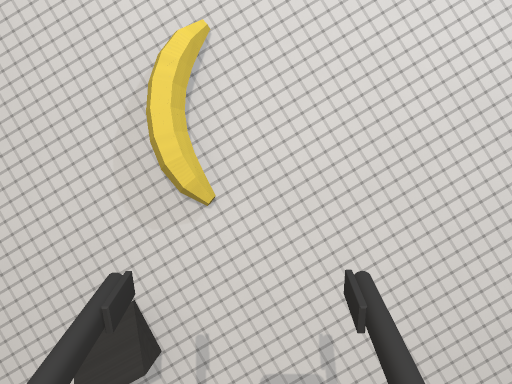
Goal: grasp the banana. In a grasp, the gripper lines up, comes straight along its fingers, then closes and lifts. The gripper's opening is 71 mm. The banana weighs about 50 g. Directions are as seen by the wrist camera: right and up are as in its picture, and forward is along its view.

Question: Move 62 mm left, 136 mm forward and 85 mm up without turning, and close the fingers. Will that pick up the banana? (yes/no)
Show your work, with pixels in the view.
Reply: Open fingertips: (111, 116) and (209, 114)
Their height above the table: 9 mm
Way in: clear.
The fingers overlap it by 17 mm from their tips.
Width at the pads: 27 mm
Once gripped, the pads press on it head-on.
Weight: about 50 g
Center of mass: (175, 111)
The pads can hold that.
Answer: yes

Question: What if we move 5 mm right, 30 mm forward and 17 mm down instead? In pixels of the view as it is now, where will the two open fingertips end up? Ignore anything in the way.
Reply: (171, 303) and (339, 302)

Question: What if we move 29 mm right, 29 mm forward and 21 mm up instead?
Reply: (226, 215) and (397, 213)

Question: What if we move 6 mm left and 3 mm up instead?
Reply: (117, 273) and (327, 272)

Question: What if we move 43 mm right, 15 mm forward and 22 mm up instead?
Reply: (260, 215) and (449, 213)

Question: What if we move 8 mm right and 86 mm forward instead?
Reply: (197, 245) and (321, 244)

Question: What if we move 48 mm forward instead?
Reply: (168, 256) and (319, 255)

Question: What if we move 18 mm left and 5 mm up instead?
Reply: (80, 268) and (289, 267)
